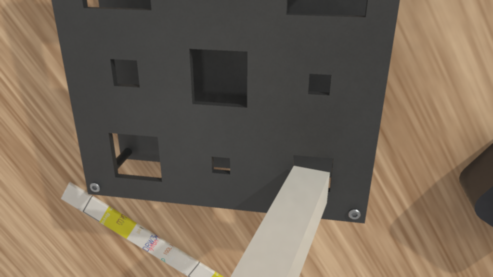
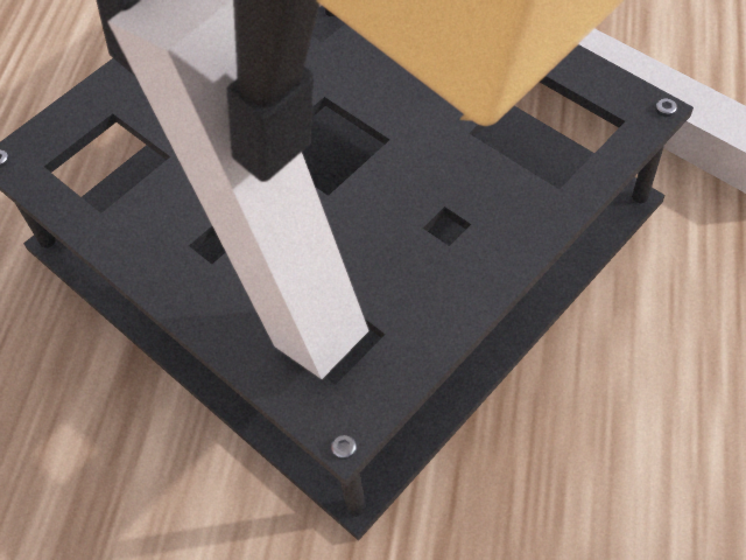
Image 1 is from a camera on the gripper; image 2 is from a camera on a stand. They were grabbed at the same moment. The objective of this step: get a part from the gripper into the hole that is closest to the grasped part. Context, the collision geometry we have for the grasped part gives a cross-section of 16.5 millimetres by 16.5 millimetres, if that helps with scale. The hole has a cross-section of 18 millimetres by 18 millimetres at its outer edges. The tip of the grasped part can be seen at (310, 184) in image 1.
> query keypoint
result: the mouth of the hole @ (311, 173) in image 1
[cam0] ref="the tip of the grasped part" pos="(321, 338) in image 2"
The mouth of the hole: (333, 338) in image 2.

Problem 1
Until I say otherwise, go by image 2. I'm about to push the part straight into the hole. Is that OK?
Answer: Not yet. Tilt the part's back end 8 degrees to the right and 9 degrees toward the viewer, pivoting on its tip. Shift the part 3 mm to the right and 2 mm away from the viewer. Then push it straight in.
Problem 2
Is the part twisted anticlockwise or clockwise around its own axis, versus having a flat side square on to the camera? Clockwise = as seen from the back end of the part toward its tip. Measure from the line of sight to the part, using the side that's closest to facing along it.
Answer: Anticlockwise
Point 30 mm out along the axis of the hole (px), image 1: (309, 211)
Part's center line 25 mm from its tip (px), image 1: (295, 215)
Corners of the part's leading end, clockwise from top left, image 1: (293, 165), (329, 172), (326, 203), (292, 195)
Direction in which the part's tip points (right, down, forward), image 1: [0.37, -0.42, 0.83]
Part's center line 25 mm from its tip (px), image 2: (292, 273)
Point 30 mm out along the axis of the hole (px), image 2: (321, 271)
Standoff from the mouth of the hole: 4 mm
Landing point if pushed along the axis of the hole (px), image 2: (322, 346)
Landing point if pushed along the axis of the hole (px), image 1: (310, 180)
